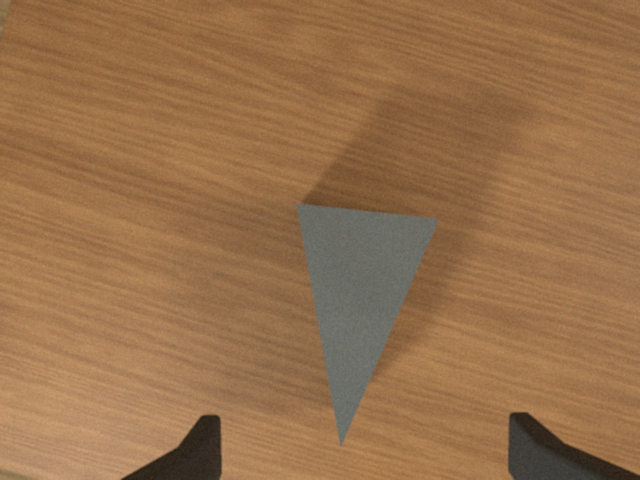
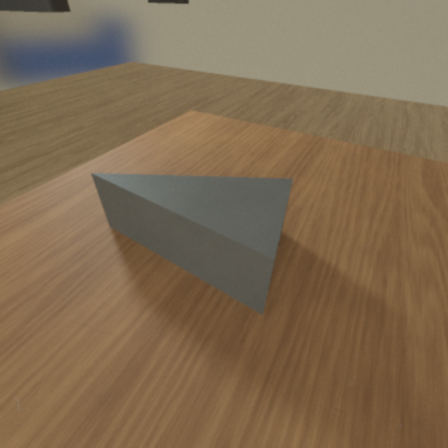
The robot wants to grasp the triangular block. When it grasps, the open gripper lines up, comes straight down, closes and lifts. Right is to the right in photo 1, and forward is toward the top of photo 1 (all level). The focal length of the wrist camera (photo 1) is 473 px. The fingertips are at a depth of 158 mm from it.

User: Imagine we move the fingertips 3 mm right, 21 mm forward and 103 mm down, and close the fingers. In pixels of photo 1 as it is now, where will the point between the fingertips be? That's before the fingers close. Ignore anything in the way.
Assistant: [352, 314]

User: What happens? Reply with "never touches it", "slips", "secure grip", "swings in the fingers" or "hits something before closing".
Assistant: secure grip

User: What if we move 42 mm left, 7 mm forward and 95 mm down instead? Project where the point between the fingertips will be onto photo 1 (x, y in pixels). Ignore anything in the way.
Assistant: [268, 343]

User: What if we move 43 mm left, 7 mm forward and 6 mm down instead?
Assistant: [238, 417]

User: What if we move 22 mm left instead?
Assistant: [298, 444]

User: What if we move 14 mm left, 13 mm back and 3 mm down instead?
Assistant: [324, 476]

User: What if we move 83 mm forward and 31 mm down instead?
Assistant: [358, 198]

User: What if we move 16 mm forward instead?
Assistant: [365, 397]
